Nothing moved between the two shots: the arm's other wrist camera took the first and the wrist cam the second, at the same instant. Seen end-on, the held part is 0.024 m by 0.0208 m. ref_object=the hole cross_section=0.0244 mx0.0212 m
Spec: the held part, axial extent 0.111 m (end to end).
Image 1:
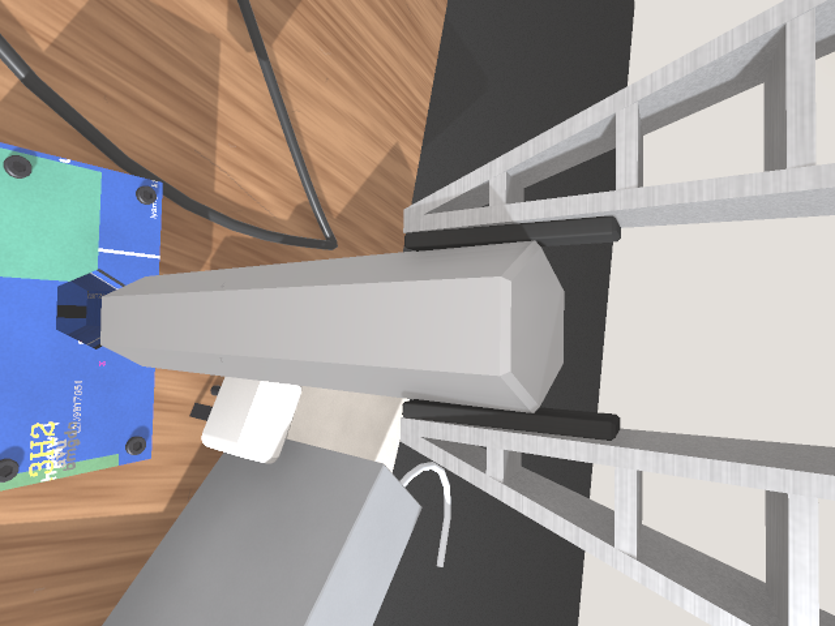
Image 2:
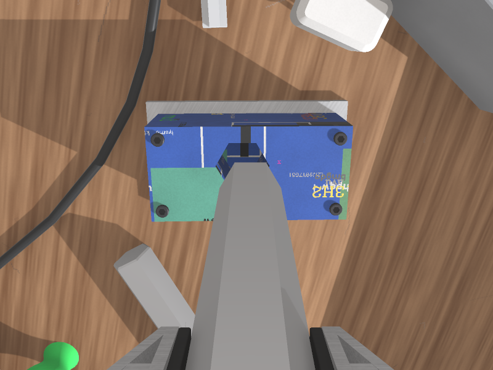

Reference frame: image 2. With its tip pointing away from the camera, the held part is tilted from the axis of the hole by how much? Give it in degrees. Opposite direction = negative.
-1
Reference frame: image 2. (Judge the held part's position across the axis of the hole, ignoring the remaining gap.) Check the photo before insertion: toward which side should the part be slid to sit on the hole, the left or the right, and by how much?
The left, 3 mm
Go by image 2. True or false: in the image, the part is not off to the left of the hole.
True
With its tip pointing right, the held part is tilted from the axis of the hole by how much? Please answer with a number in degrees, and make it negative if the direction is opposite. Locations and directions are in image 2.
2
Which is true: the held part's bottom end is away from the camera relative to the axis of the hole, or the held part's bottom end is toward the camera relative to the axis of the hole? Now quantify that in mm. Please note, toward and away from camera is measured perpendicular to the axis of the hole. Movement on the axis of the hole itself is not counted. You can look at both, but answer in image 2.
away, 1 mm
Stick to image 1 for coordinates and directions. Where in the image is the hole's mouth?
(97, 309)
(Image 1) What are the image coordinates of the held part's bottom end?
(142, 321)
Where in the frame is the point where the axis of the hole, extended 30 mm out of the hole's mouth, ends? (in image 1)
(149, 311)
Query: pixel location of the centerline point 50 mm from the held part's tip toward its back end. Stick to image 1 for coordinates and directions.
(259, 322)
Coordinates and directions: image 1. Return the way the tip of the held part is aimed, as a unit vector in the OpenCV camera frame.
[-0.81, 0.00, 0.58]
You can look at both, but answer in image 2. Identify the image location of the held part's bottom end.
(250, 187)
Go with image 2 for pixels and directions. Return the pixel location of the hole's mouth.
(242, 166)
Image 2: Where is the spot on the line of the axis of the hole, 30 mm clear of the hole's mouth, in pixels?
(243, 187)
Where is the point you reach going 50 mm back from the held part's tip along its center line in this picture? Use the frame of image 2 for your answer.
(250, 246)
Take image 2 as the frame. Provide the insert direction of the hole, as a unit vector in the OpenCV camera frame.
[-0.03, -0.32, 0.95]
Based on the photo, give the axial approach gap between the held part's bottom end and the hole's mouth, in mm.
28 mm
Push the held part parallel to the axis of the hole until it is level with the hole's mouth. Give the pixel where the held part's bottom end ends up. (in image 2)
(248, 167)
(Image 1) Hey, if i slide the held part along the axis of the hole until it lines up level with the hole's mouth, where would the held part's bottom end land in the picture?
(94, 318)
